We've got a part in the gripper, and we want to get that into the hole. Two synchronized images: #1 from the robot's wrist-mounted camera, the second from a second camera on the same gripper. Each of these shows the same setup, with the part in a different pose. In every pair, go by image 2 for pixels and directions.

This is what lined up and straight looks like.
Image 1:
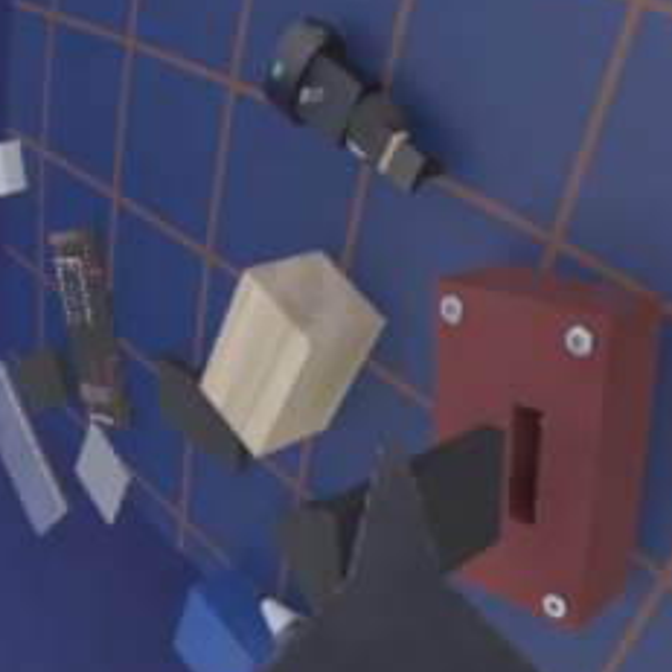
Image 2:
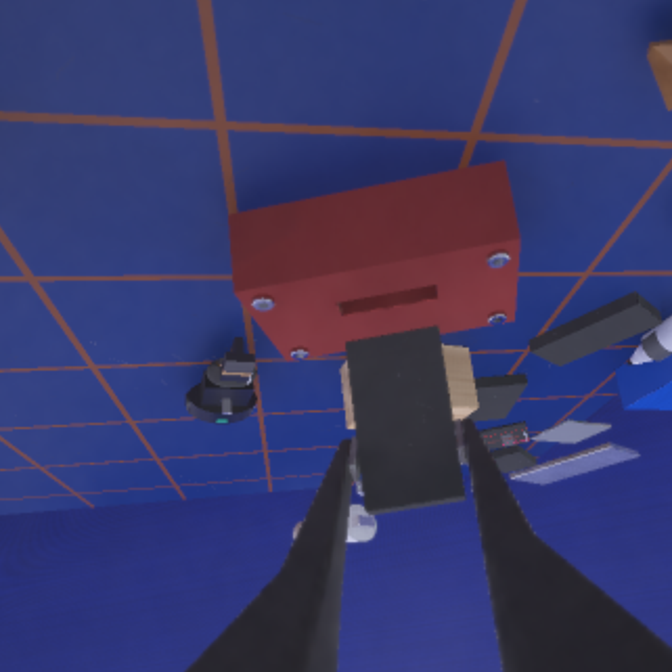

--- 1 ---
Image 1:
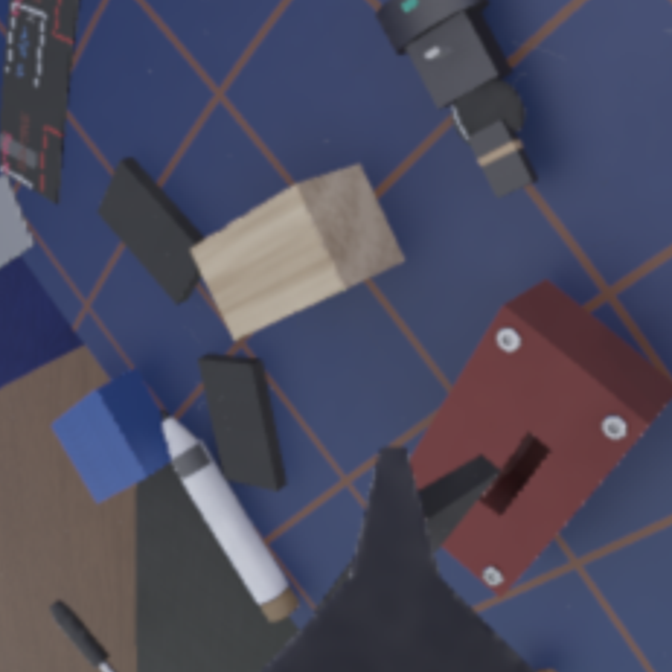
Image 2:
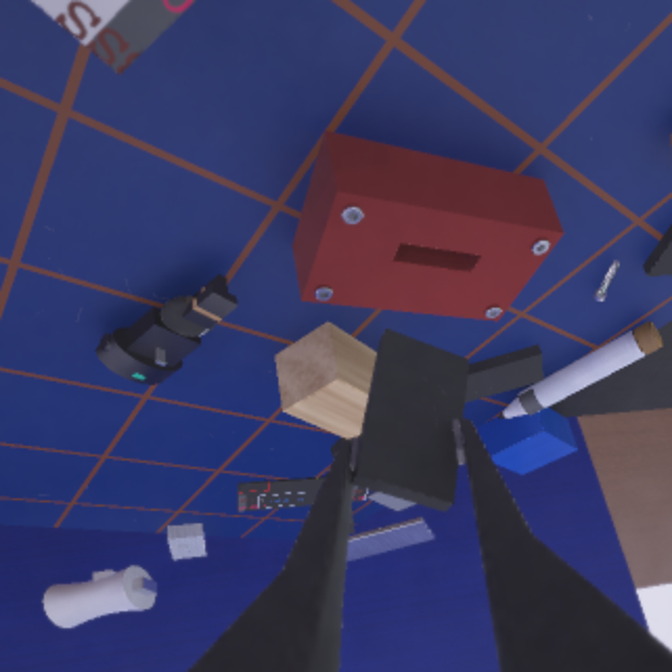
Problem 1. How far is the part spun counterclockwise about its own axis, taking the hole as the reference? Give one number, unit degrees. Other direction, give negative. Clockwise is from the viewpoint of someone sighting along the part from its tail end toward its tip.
0
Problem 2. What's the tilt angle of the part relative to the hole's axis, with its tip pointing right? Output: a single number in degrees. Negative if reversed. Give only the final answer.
17
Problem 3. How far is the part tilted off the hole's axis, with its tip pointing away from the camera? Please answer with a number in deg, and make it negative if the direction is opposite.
11
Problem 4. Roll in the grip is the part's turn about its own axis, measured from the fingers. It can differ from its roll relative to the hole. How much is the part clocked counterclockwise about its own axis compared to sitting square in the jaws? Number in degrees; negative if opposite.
-31

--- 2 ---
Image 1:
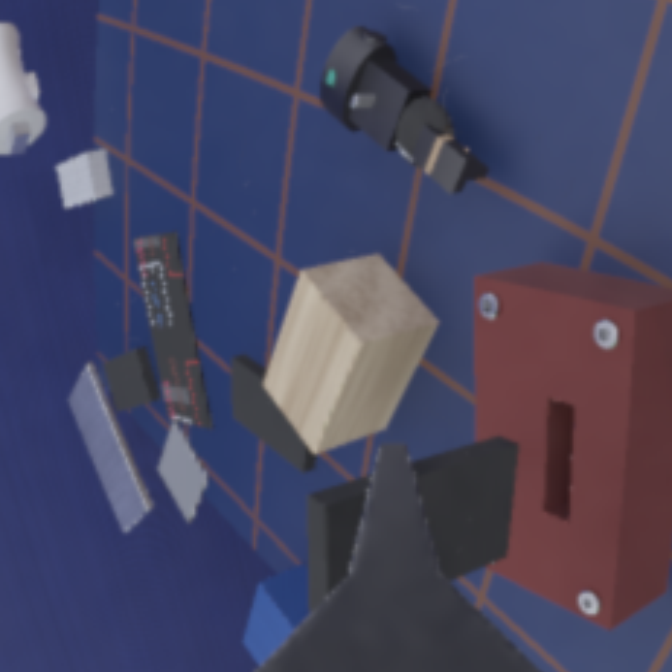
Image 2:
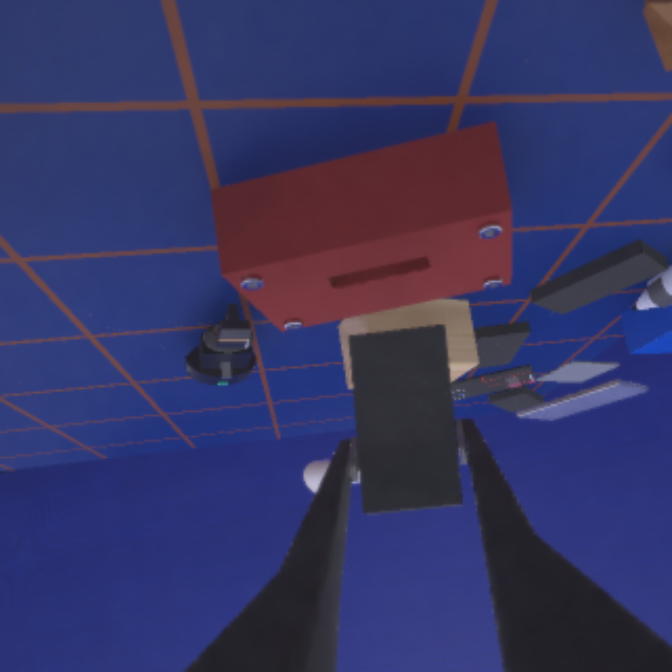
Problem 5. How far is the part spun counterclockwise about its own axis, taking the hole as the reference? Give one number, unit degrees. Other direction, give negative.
-3
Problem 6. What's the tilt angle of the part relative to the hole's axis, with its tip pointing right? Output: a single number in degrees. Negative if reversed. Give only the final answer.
4
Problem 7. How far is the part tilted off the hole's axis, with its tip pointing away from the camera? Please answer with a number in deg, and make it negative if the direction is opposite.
-1
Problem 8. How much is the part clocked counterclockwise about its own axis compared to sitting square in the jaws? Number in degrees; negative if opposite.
0

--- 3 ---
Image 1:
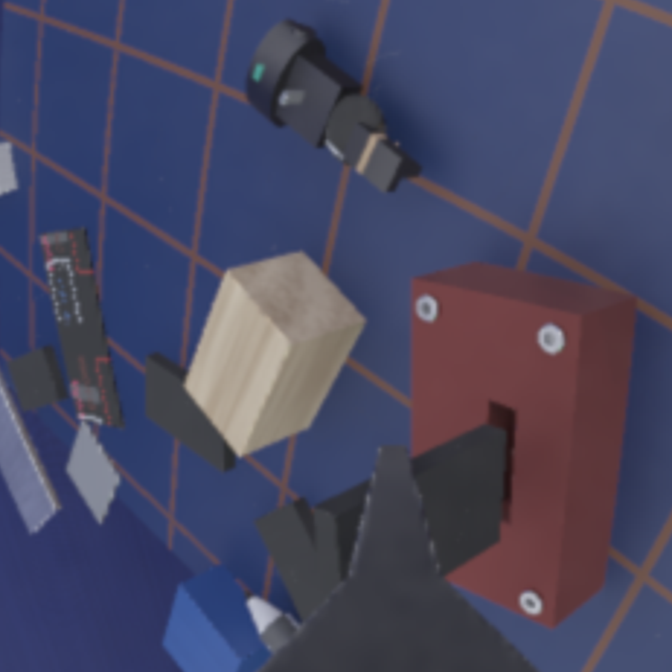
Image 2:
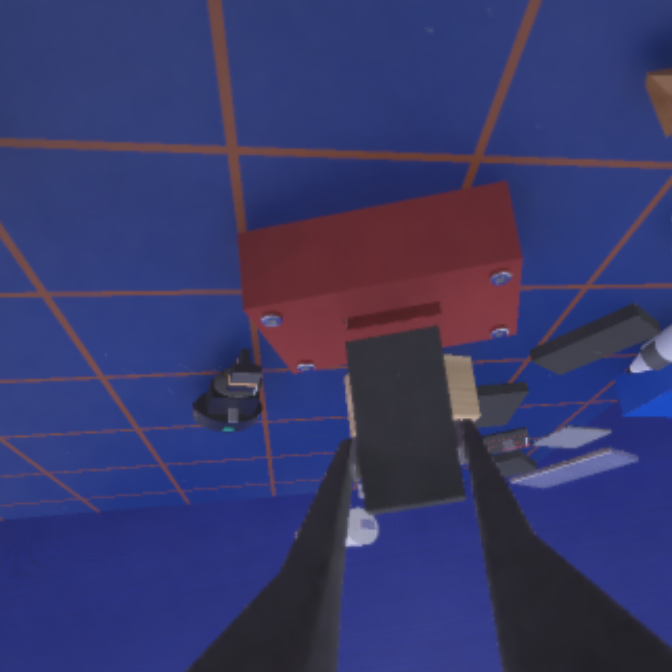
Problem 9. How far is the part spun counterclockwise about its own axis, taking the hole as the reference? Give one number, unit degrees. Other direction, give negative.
0
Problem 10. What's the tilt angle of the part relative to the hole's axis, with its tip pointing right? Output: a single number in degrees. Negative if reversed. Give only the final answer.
0
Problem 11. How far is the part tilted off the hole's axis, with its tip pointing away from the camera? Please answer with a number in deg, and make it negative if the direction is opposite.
0
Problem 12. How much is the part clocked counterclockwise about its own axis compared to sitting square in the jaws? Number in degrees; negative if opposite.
0

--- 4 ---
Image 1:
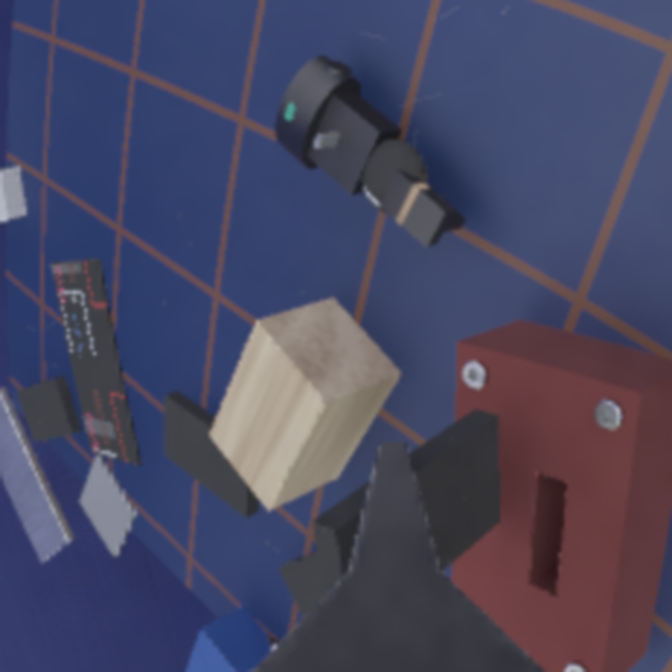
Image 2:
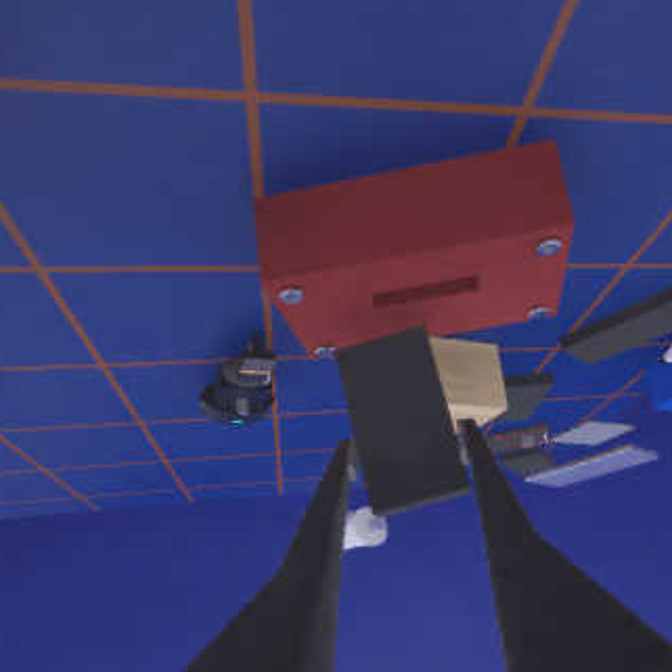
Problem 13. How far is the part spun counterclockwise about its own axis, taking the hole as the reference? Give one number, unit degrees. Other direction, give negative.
0
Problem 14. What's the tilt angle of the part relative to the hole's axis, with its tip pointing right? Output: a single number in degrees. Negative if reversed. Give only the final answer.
-6
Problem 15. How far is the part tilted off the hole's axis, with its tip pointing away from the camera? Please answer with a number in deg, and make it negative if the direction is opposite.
3
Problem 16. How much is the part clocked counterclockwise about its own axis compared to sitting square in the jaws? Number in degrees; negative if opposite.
0

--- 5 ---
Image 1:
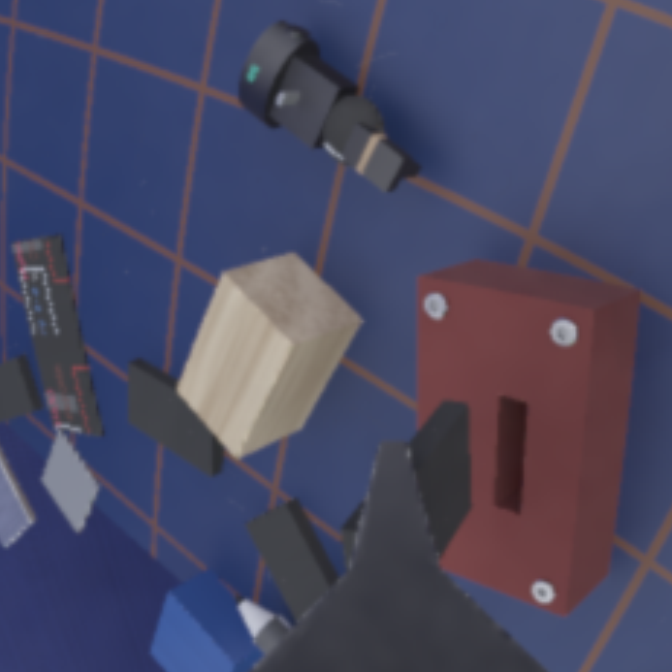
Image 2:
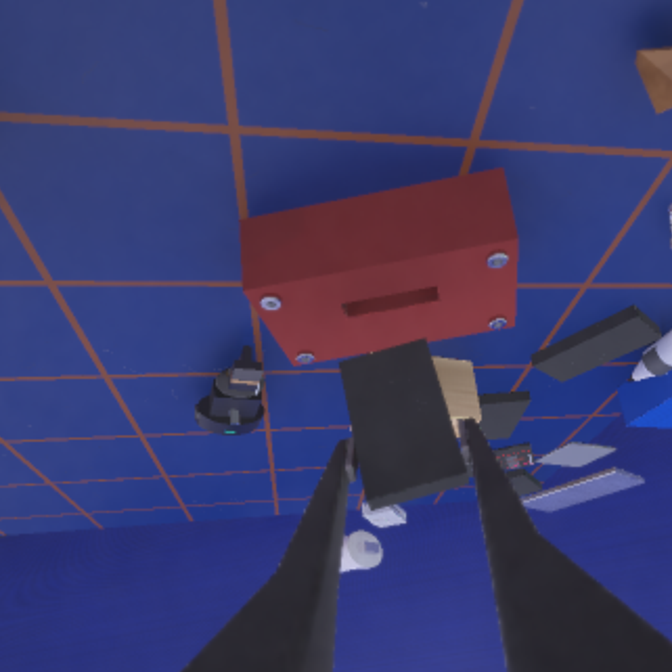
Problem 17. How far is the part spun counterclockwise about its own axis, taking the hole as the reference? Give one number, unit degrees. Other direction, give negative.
0
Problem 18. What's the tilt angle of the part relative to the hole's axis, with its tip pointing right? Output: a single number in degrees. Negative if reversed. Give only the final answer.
-5
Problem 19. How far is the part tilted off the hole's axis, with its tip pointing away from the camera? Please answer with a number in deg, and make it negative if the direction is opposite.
15
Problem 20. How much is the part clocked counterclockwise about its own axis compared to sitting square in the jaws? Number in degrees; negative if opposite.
1
